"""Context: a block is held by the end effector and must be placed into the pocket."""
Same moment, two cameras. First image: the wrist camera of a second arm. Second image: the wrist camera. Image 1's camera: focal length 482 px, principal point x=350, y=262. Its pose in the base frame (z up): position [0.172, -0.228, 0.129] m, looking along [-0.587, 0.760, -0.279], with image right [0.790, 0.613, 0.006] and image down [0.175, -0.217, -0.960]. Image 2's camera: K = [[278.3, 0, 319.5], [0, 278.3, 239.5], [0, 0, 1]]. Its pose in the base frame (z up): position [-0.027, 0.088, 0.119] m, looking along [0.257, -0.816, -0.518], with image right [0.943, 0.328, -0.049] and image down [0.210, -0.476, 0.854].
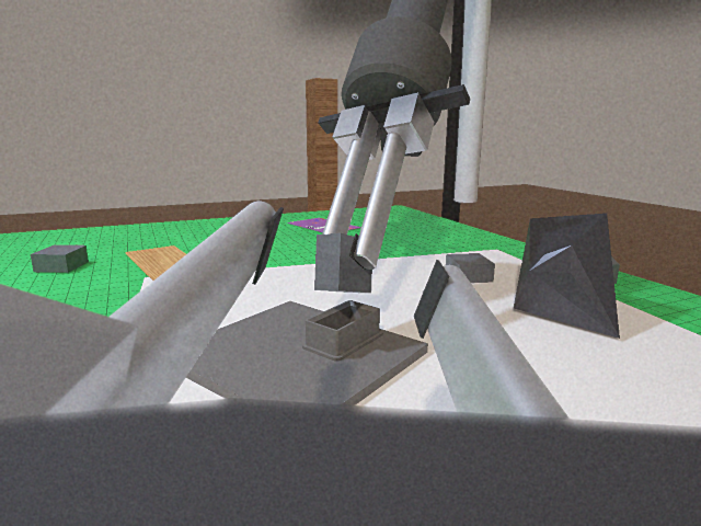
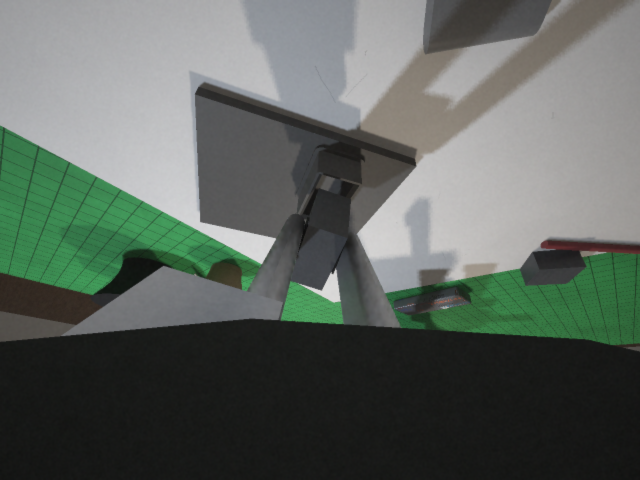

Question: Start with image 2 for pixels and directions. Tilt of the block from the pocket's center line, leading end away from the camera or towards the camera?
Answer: away
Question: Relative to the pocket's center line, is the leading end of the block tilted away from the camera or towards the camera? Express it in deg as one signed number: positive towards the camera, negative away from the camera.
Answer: -20.5
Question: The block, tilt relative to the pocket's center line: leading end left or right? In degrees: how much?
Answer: right, 5.1°
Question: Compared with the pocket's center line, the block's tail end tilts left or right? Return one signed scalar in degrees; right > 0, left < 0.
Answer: -5.1
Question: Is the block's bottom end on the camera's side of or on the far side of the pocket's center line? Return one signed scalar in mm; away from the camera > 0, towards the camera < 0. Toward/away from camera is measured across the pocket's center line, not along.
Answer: -1.6
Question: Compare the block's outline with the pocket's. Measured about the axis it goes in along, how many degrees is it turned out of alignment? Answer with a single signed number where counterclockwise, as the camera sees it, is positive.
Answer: +3.7 degrees
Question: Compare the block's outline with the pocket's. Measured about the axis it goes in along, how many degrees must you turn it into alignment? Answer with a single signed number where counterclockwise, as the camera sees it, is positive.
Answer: -3.7 degrees
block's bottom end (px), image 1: x=343, y=291
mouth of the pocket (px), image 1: x=343, y=314
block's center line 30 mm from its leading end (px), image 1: x=345, y=239
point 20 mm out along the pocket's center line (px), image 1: x=343, y=281
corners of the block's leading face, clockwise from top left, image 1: x=314, y=290, x=338, y=290, x=371, y=293, x=348, y=292
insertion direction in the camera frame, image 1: [-0.01, 0.96, 0.28]
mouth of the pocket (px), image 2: x=326, y=202
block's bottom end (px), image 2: x=324, y=220
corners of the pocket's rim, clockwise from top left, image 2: x=322, y=177, x=354, y=186, x=329, y=223, x=302, y=216
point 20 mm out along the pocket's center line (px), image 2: x=324, y=233
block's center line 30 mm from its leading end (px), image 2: x=316, y=259
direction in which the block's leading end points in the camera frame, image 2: [0.13, -0.61, 0.78]
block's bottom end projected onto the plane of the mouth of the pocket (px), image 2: x=325, y=201
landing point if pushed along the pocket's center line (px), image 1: x=343, y=313
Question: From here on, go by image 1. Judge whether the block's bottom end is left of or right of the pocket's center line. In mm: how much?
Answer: 0.0 mm
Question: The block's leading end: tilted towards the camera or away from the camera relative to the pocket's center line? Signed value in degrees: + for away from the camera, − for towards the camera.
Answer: -21.0
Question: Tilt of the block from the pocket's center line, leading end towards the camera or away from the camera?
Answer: towards
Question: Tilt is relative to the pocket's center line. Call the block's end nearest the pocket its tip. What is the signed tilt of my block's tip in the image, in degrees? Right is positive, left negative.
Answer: -2.0°
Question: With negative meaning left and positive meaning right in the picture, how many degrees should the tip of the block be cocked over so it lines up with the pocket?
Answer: 2.0°
